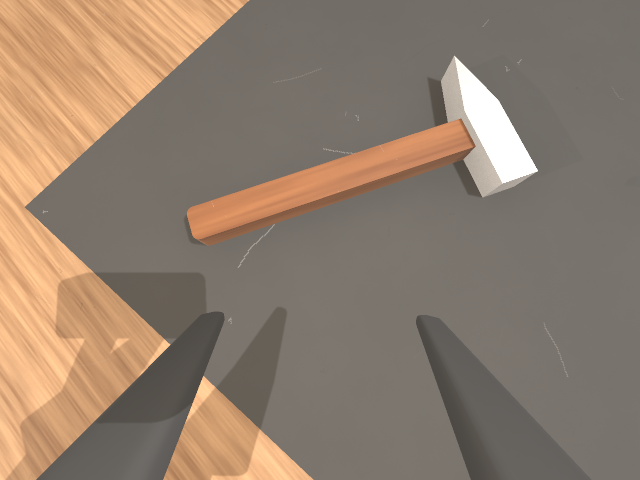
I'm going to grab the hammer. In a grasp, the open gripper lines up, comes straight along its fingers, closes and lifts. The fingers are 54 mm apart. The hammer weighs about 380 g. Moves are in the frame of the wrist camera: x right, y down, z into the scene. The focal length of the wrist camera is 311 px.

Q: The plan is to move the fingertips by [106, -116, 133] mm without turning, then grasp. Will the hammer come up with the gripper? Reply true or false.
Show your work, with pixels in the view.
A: Open fingertips: [431, 106] and [507, 107]
Their height above the table: 8 mm
Way in: clear.
The fingers overlap it by 24 mm from their tips.
Width at the pads: 27 mm
Once gripped, the pads press on it about 10° from head-on.
Weight: about 380 g
Center of mass: [465, 141]
The pads can hold that.
Answer: true

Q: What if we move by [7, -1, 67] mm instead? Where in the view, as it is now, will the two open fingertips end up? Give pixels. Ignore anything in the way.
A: [279, 281] and [388, 282]

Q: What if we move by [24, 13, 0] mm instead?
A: [310, 362] and [502, 365]
